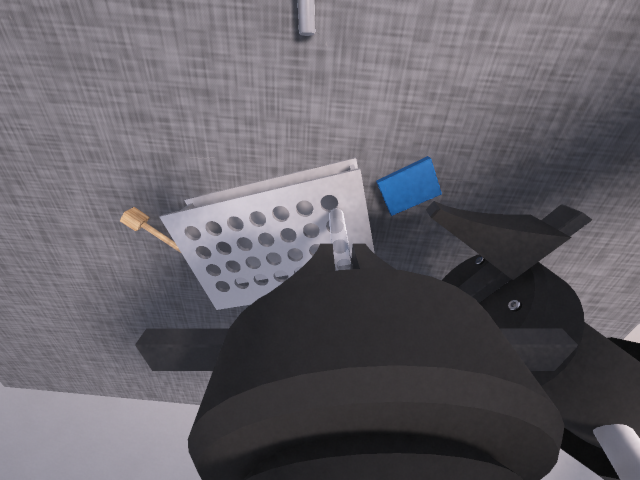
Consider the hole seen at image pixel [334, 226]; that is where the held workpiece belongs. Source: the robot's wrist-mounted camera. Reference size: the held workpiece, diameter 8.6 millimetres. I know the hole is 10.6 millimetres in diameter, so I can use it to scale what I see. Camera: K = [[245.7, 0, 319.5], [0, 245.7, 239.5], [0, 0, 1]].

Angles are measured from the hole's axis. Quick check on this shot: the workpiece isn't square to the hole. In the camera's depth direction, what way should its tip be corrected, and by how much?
Away from the camera, 3°

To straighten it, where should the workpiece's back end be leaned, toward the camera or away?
It should be leaned toward the camera.

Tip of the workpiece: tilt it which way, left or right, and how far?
3° to the right

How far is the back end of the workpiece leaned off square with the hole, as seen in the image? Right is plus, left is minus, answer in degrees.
3°

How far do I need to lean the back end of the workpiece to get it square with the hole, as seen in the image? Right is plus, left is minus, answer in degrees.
-3°

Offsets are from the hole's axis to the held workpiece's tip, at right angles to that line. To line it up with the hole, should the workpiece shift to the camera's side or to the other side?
the other side
